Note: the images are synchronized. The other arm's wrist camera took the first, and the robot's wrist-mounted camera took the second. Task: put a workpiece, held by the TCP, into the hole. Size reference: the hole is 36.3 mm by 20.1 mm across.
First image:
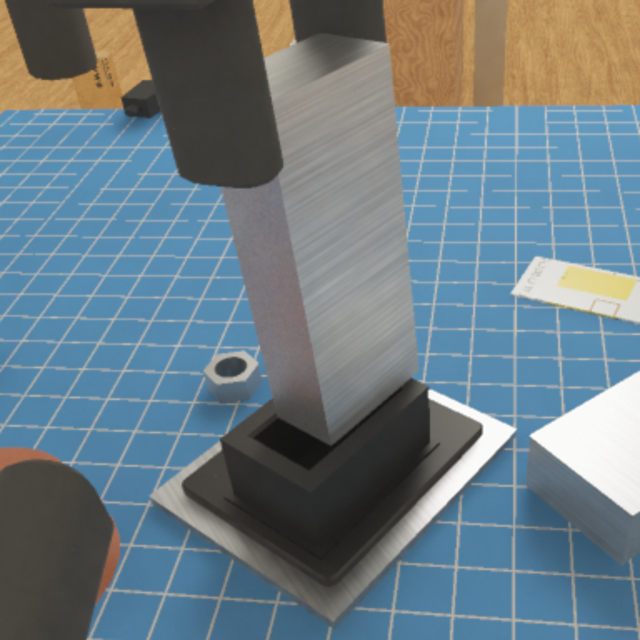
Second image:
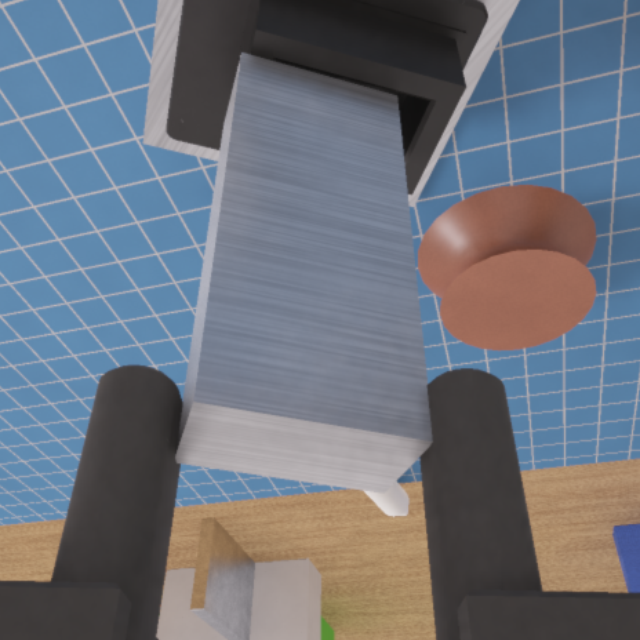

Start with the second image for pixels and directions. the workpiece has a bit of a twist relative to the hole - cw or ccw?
cw
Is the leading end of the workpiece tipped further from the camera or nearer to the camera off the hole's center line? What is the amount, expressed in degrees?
nearer, 3 degrees
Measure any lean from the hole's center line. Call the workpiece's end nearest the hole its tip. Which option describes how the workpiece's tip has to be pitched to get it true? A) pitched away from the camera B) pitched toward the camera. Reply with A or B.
A
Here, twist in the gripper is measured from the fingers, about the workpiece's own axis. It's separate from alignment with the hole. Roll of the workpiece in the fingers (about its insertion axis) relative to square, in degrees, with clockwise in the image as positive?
17°
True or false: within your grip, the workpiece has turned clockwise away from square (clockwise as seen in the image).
True
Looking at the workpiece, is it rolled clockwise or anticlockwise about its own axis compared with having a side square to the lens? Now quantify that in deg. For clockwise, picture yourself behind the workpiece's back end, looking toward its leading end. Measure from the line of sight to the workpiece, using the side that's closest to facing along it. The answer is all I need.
clockwise, 16 degrees
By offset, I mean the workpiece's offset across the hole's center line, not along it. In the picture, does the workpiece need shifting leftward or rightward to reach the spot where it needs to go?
It needs shifting rightward.
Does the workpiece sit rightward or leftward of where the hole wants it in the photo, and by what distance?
Leftward, 7.9 mm
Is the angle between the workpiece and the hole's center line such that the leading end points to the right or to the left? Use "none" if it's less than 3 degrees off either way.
none
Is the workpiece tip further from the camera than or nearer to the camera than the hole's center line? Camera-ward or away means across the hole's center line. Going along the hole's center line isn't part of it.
nearer
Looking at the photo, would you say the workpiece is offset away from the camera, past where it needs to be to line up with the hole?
No
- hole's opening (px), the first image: (326, 411)
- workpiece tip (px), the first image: (349, 393)
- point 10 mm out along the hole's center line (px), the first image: (323, 383)
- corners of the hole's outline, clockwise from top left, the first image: (252, 435), (342, 363), (398, 389), (308, 467)
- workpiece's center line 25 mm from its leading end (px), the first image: (336, 317)
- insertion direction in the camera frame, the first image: [0.06, 0.74, 0.67]
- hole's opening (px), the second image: (342, 120)
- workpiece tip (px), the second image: (308, 111)
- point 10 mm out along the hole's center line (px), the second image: (342, 146)
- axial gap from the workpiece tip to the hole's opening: 1.0 mm
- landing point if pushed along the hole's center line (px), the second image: (308, 108)
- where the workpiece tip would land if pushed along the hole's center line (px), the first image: (349, 396)
